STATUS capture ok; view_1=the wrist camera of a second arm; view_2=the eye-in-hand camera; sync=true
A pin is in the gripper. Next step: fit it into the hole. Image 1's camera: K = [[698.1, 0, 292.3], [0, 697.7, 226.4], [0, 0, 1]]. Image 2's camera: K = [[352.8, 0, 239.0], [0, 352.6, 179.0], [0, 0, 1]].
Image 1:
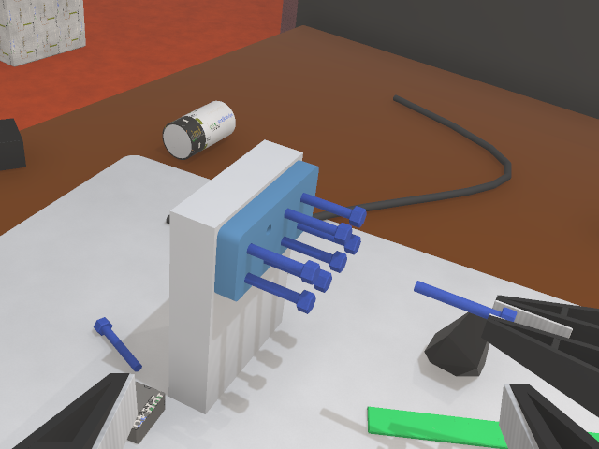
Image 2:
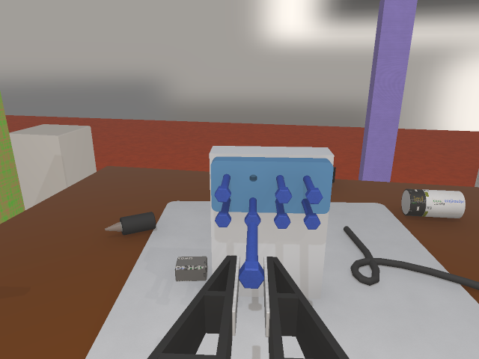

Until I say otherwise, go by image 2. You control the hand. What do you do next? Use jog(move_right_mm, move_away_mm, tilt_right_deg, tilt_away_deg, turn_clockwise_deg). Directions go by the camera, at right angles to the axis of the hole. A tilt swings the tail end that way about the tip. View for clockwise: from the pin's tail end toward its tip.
jog(0.0, -0.1, 0, 0, 0)
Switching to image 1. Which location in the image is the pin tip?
(415, 285)
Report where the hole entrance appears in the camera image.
(268, 230)
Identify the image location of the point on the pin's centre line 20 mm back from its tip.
(459, 302)
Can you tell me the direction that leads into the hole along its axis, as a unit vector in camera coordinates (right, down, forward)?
[-0.89, -0.33, 0.32]
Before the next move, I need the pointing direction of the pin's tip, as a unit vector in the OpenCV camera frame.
[-0.89, -0.33, 0.33]
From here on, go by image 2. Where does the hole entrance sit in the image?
(253, 178)
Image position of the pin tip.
(252, 226)
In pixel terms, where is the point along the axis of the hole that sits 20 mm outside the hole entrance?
(253, 188)
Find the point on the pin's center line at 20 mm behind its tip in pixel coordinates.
(252, 247)
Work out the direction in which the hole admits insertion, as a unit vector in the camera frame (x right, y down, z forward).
[0.04, -0.32, 0.95]
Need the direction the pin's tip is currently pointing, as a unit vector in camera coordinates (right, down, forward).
[0.05, -0.32, 0.95]
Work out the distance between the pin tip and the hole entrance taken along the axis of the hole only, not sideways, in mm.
73.5
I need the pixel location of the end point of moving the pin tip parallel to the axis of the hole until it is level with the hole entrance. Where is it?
(253, 178)
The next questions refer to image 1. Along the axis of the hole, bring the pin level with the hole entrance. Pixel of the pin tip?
(268, 230)
